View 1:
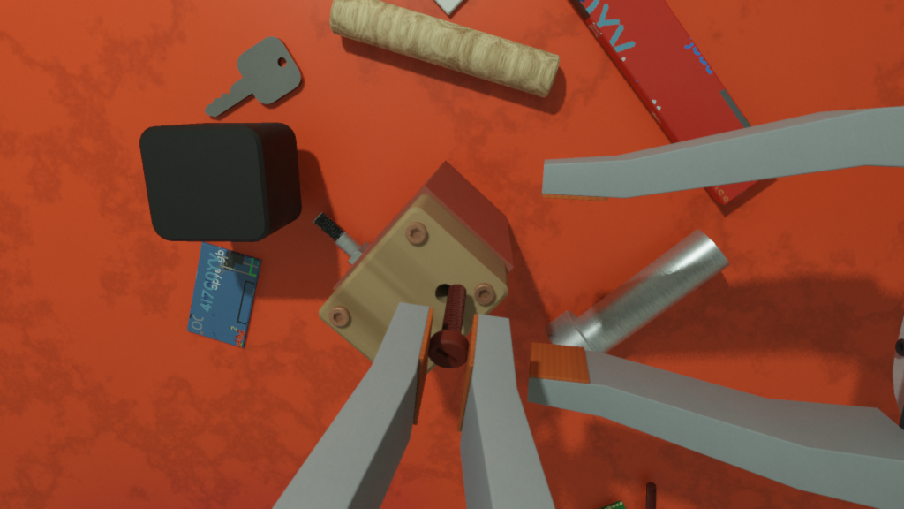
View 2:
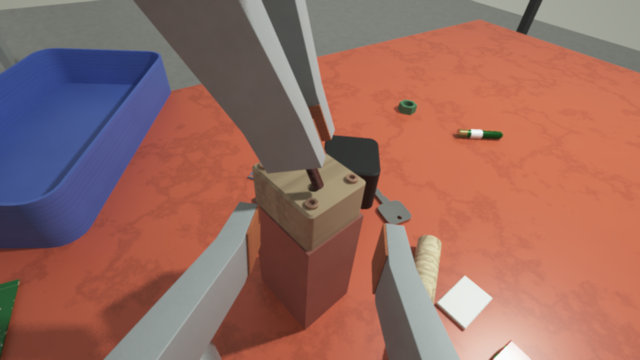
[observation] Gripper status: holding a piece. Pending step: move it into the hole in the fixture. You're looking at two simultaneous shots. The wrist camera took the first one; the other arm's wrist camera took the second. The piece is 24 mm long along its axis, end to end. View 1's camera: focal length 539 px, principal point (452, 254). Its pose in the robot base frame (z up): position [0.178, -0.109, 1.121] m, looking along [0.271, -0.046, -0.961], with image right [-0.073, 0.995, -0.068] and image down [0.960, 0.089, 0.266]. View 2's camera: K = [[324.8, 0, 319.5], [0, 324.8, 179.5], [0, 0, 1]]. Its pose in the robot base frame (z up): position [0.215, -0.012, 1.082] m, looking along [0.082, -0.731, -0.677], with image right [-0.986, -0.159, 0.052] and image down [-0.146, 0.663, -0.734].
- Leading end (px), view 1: (457, 290)
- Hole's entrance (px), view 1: (445, 293)
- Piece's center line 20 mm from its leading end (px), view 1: (449, 344)
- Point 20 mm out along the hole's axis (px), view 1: (438, 321)
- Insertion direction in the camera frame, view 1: [0.07, -0.27, 0.96]
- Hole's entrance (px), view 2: (313, 187)
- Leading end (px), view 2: (318, 186)
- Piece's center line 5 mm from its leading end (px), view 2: (315, 177)
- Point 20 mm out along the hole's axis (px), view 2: (315, 152)
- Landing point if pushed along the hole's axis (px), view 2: (318, 193)
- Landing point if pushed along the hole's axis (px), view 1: (458, 285)

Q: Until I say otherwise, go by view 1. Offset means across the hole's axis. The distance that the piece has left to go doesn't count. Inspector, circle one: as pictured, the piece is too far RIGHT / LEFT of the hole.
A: Right

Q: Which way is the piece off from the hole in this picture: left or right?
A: right

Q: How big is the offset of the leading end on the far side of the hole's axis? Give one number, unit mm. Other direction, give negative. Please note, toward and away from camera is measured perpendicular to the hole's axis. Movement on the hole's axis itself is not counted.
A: -3.2

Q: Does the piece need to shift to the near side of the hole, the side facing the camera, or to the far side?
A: far

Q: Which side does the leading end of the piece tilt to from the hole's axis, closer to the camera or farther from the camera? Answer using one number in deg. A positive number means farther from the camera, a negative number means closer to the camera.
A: -21
